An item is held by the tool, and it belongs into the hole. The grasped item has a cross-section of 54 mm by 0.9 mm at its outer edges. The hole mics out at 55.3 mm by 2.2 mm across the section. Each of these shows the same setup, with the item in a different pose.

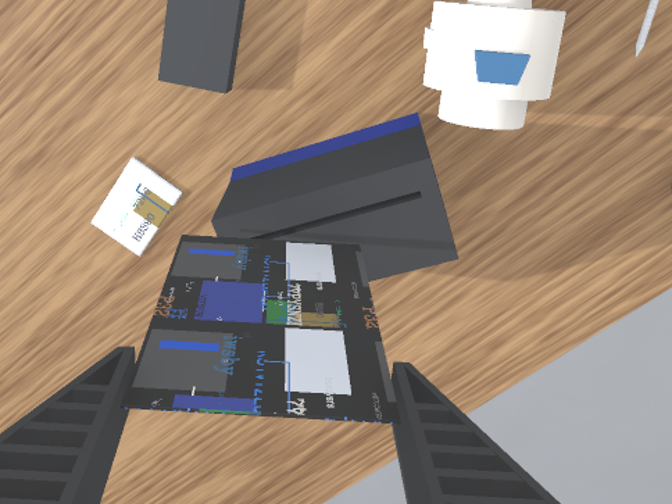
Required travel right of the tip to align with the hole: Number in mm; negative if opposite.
+17
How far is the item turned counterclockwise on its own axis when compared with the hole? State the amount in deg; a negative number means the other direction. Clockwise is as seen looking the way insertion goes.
-22
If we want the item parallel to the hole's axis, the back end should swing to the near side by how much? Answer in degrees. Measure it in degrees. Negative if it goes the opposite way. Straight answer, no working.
-3
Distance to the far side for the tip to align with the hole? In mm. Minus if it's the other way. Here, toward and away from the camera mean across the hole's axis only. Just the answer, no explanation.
-9
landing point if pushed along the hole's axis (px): x=272, y=234
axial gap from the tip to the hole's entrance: 5 mm

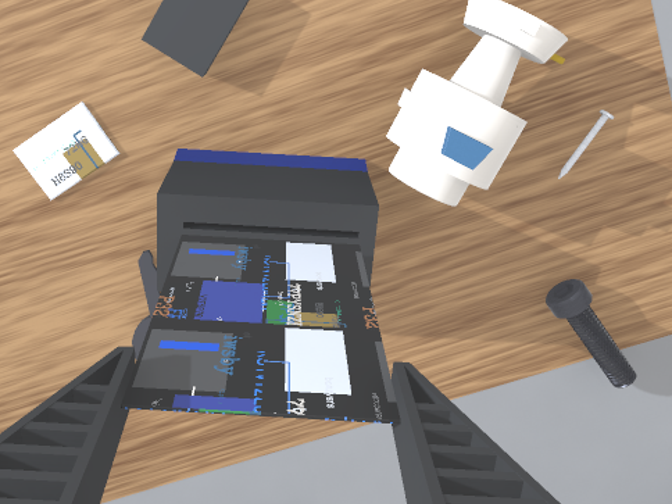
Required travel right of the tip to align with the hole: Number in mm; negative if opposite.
0
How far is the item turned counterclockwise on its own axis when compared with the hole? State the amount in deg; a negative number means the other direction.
0
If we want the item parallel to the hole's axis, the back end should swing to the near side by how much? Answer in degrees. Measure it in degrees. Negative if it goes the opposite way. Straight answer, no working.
0
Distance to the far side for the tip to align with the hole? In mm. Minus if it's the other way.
0
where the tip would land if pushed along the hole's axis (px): x=271, y=230
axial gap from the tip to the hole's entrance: 9 mm
